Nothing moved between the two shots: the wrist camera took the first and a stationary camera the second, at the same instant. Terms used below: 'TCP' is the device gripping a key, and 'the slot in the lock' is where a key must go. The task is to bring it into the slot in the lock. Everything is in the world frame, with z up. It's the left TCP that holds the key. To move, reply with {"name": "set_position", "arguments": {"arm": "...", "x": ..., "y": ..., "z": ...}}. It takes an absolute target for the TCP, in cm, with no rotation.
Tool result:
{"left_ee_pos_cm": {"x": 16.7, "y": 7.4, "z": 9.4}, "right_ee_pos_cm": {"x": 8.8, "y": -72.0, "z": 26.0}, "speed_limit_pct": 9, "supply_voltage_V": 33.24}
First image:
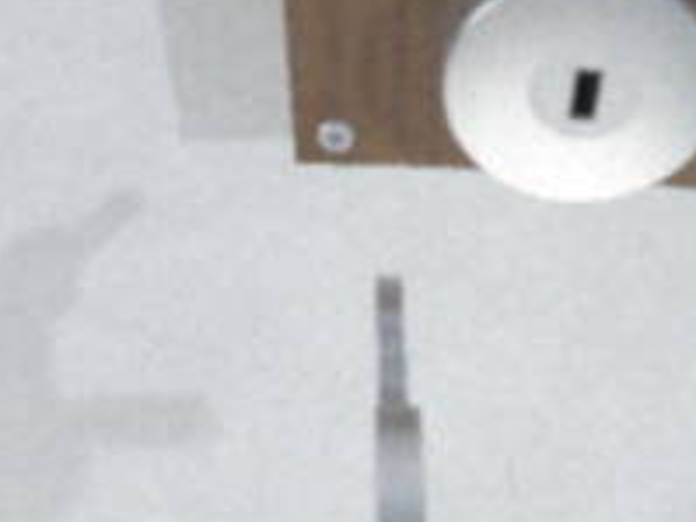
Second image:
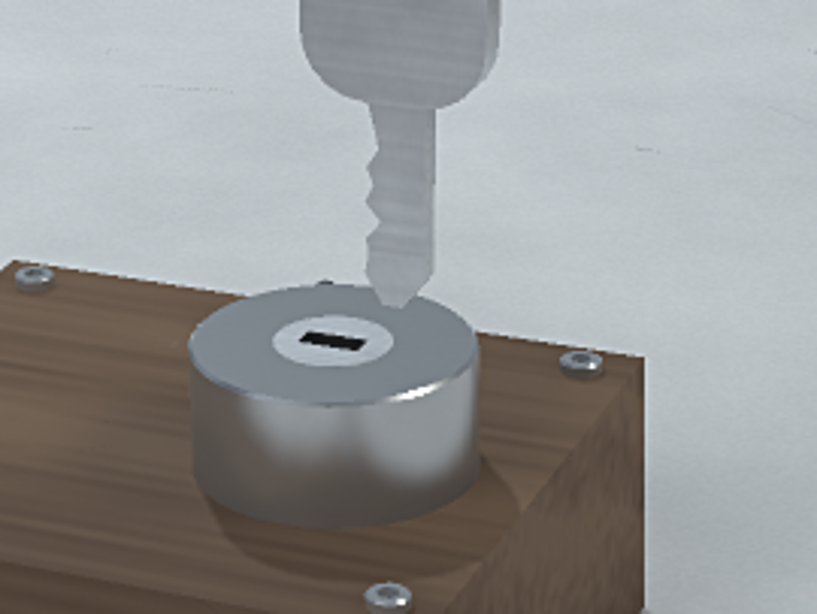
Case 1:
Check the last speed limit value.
9%

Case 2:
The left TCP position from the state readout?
{"x": 16.7, "y": 7.4, "z": 9.4}

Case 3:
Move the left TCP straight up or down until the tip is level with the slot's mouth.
{"name": "set_position", "arguments": {"arm": "left", "x": 16.7, "y": 7.4, "z": 7.9}}
